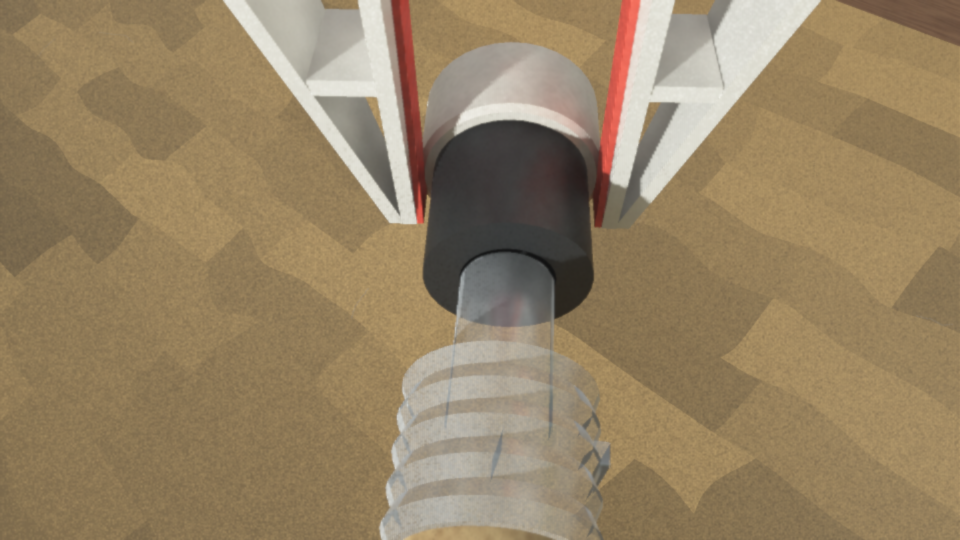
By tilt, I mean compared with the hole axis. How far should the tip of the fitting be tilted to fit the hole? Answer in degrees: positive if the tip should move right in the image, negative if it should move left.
-2°
